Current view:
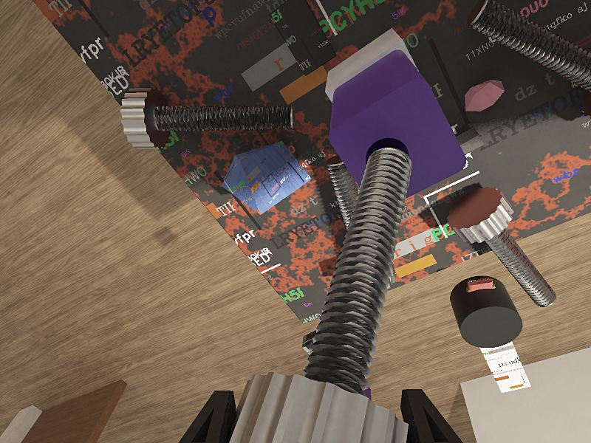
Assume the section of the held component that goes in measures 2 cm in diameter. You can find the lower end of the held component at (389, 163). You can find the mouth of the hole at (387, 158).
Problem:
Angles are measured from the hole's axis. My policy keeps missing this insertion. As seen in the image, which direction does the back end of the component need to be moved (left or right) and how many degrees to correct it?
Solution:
Right, 17 degrees
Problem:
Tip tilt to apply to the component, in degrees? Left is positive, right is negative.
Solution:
+17°
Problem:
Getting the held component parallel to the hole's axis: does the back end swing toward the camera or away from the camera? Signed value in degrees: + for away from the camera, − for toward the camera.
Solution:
-13
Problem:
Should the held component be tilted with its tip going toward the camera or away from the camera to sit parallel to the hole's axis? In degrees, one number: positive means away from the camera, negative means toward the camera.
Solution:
13
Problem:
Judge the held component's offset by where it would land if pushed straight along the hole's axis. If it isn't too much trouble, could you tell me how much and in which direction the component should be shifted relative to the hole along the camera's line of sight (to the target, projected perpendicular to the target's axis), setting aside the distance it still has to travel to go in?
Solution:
2.3 mm away from the camera
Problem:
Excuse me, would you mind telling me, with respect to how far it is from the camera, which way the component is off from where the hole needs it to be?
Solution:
Too near the camera
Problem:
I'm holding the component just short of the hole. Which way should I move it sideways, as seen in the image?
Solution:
Left.
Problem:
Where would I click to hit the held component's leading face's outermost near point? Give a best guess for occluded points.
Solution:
(384, 147)
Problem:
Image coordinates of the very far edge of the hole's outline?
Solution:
(391, 176)
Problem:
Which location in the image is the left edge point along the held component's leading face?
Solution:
(370, 164)
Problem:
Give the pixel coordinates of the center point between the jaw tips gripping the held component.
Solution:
(317, 398)
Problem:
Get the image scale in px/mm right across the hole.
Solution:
2.2
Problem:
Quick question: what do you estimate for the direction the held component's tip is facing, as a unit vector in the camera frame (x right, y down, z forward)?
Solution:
[0.31, -0.73, 0.61]
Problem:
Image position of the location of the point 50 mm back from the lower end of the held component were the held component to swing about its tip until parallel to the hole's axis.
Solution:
(403, 221)
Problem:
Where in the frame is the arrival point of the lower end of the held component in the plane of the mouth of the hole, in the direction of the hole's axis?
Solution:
(387, 153)
